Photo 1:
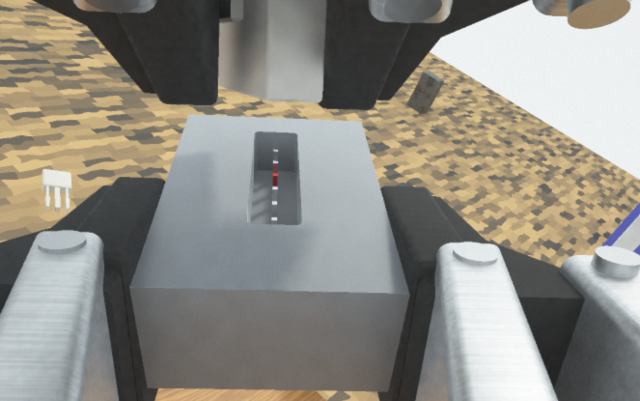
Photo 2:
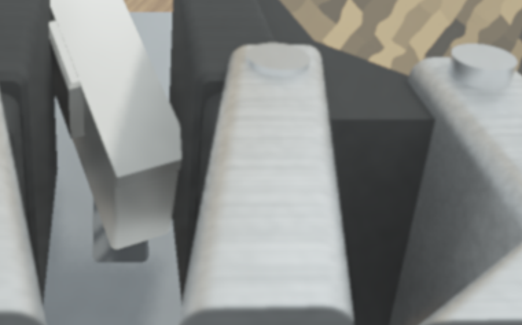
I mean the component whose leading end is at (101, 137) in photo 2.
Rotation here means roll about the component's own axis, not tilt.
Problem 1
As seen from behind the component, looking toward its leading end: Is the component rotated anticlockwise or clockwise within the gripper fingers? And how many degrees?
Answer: anticlockwise, 18 deg

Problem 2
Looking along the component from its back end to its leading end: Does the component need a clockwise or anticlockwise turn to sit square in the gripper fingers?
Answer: clockwise
